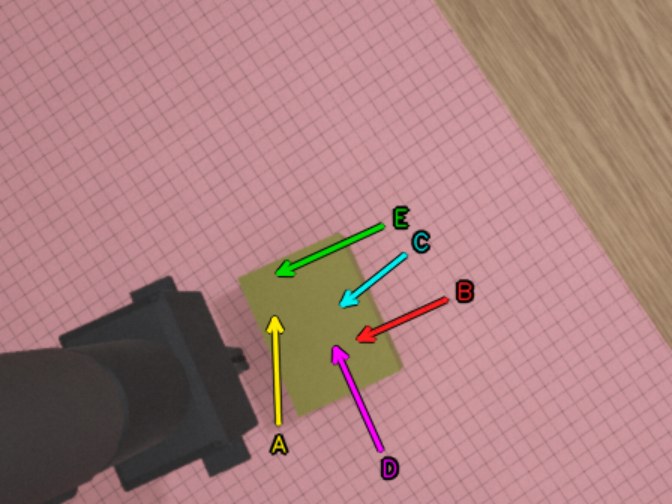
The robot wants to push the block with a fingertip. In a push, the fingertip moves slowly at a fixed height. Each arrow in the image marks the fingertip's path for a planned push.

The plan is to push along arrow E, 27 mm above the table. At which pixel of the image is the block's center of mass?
(323, 323)

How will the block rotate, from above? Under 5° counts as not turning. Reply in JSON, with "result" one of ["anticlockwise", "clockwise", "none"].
{"result": "anticlockwise"}
